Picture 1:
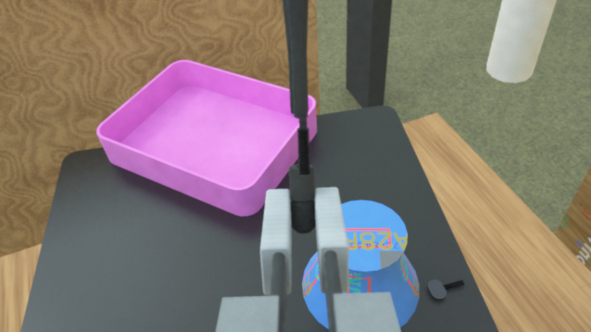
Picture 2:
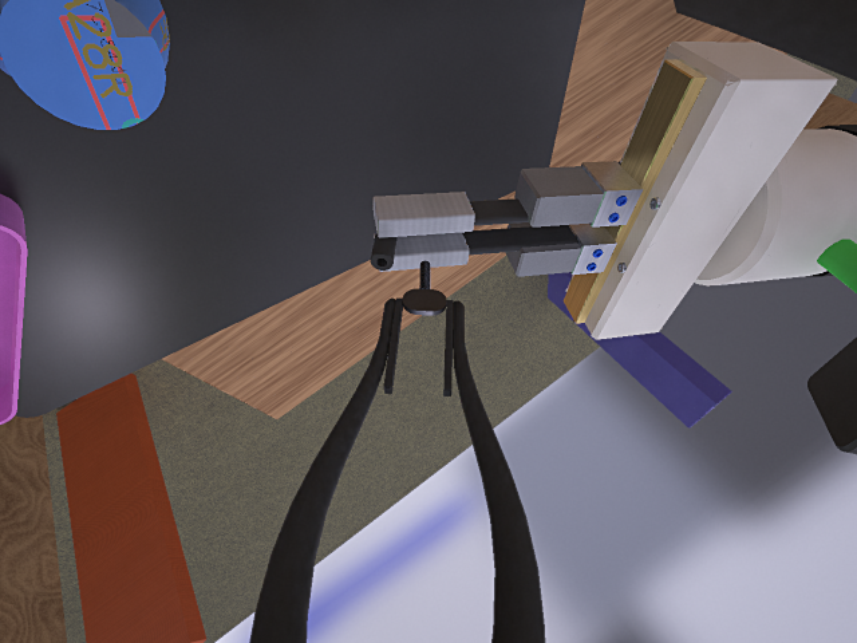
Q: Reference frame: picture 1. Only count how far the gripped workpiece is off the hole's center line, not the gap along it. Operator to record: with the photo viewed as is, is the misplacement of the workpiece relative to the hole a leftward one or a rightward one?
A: Rightward
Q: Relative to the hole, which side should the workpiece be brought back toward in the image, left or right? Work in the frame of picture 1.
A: Left
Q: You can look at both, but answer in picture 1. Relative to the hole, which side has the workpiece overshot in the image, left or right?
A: Right
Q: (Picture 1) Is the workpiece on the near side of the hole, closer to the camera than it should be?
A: Yes
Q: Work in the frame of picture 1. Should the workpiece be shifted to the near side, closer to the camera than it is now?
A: No
